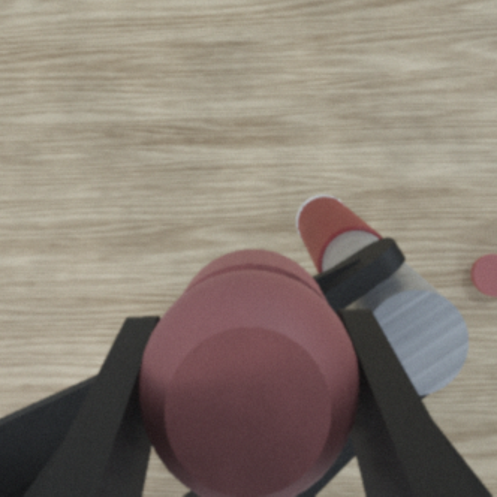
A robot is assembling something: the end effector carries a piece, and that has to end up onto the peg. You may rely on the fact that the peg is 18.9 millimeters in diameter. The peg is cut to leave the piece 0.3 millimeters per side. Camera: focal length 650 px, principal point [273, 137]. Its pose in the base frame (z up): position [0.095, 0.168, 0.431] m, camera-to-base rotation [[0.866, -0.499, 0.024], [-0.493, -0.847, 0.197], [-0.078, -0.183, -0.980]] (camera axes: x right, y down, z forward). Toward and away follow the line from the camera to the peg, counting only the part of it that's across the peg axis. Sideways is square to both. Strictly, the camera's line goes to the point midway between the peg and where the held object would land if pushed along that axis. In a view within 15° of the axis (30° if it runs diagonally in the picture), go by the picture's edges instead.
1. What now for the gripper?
Tilt the piece's tail end 5° away from the camera, pivoting on its leading end. Shift the piece 25 mm right and 17 mm away from the camera. Then push it straight on.
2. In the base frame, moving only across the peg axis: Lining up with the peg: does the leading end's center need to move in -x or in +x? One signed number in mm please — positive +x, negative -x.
+22
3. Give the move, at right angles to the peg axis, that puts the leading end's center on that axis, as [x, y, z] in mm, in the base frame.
[22.4, -18.9, -4.6]
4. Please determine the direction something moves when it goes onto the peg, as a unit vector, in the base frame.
[0.00, 0.24, -0.97]
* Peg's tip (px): [416, 342]
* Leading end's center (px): [252, 325]
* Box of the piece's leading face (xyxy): [176, 249, 328, 403]
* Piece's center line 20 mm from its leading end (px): [251, 359]
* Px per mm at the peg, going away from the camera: 5.5
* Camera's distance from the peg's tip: 12.4 cm
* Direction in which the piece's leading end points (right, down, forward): [-0.02, 0.06, 1.00]
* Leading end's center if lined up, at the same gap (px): [427, 357]
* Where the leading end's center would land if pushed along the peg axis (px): [252, 313]
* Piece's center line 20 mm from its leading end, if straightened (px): [254, 372]
